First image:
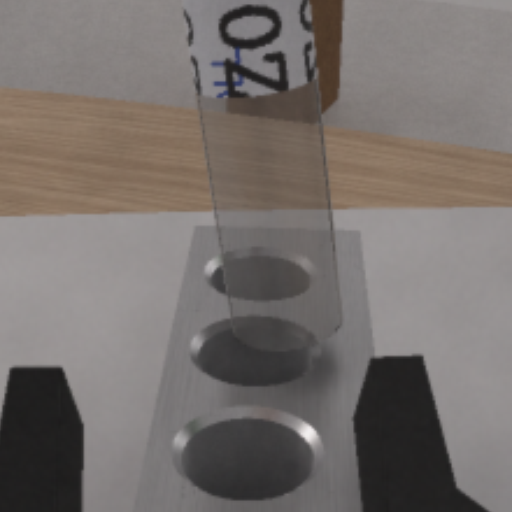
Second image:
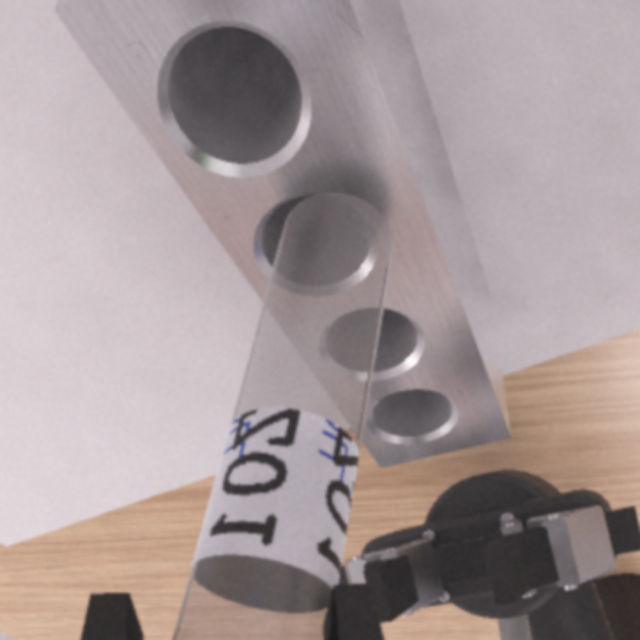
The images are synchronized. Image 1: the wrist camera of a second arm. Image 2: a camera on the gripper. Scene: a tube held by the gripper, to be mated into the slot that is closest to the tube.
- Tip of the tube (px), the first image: x=288, y=326
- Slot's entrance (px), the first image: x=255, y=349
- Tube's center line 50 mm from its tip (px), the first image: x=263, y=134
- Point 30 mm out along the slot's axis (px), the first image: x=256, y=240
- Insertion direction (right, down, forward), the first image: [-0.04, 0.88, 0.47]
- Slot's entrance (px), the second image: x=315, y=249
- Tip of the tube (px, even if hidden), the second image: x=338, y=239
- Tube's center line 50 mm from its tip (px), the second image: x=303, y=400
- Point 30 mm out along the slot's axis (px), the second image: x=314, y=336
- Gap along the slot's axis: 5 mm
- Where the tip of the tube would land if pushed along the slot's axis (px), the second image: x=338, y=226
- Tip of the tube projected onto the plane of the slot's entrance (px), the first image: x=287, y=342

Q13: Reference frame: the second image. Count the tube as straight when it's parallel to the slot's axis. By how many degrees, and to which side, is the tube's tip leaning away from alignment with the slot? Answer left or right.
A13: 9 degrees, right

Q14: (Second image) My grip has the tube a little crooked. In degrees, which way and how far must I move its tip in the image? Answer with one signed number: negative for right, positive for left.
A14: 9°

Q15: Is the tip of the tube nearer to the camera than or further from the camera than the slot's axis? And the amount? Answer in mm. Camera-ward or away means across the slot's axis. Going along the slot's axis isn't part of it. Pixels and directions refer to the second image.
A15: Nearer, 7 mm

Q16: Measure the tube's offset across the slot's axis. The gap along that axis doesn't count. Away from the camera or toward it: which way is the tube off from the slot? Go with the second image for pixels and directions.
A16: toward

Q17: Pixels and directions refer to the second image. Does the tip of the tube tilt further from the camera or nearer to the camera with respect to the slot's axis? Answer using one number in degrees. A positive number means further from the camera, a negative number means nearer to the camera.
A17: -1

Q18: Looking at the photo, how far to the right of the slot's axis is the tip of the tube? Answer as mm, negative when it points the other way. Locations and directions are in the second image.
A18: 6

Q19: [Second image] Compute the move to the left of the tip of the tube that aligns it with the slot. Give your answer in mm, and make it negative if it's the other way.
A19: 6
